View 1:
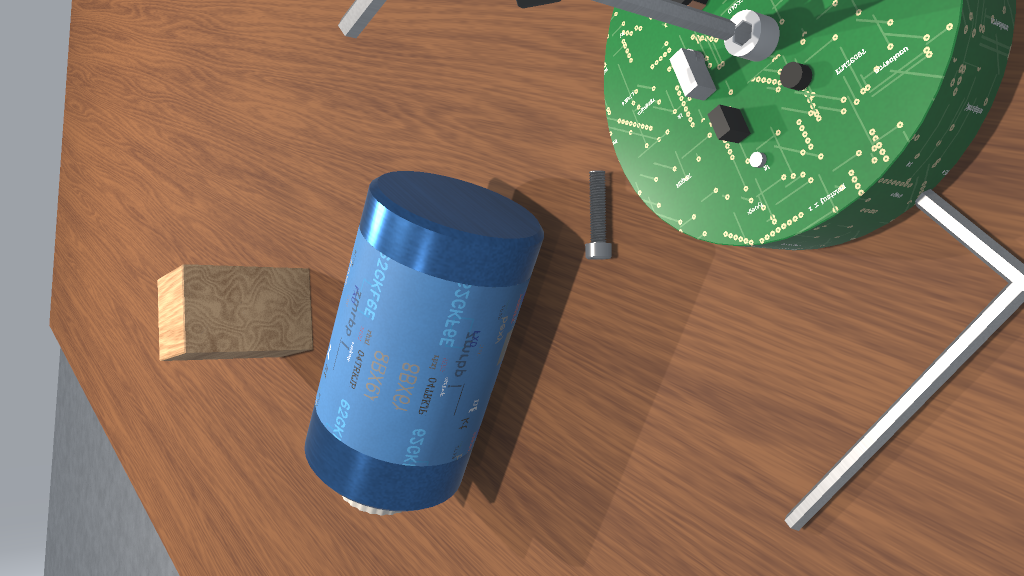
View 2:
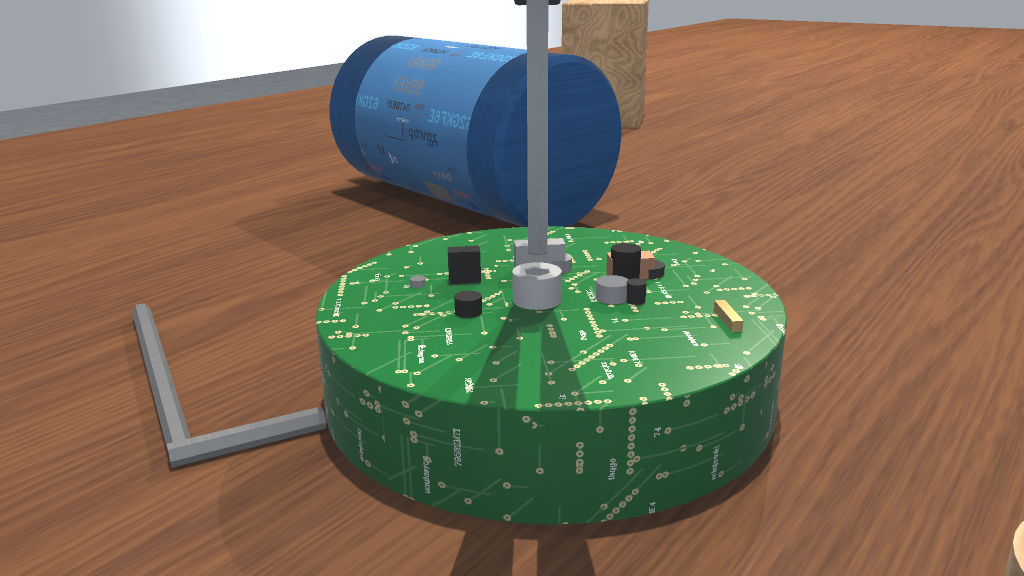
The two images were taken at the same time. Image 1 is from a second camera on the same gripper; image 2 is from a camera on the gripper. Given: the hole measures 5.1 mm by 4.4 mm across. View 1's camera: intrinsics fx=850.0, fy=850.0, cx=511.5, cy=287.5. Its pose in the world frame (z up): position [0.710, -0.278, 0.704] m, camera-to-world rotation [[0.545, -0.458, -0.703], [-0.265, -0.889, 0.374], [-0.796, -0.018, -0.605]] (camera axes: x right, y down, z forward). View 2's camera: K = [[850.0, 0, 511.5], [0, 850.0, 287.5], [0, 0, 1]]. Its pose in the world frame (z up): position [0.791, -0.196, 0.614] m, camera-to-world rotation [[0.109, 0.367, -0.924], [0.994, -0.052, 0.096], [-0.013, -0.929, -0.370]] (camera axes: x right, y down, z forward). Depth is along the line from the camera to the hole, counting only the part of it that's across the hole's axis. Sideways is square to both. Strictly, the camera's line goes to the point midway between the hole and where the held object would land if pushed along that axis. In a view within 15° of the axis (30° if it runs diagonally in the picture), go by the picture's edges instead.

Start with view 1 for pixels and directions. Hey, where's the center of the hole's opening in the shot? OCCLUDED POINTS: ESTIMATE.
[742, 33]

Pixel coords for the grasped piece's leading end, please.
[728, 30]

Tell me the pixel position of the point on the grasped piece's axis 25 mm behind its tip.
[646, 4]

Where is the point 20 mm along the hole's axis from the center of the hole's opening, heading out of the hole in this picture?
[679, 13]

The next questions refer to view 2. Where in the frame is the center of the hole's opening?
[536, 270]

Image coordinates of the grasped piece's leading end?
[537, 252]

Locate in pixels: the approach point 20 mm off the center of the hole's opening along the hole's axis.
[536, 172]

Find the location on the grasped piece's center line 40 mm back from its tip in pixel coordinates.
[537, 43]

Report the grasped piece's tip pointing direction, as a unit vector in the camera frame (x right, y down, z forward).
[0.01, 0.93, 0.37]

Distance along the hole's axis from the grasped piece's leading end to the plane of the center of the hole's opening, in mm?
4 mm

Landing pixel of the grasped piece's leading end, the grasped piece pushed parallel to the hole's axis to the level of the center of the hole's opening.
[537, 269]

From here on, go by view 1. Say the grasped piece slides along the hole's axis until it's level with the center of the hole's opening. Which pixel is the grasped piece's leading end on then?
[739, 33]

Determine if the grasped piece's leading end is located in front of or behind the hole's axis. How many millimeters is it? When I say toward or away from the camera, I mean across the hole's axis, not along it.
behind, 1 mm

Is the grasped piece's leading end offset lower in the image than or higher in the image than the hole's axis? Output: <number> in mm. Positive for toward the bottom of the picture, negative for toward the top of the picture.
0

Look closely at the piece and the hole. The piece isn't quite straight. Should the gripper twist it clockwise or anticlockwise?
anticlockwise

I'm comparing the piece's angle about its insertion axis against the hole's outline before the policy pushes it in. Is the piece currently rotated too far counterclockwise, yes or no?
No.

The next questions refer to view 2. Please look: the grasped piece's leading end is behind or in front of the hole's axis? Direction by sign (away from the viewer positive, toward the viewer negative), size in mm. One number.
1
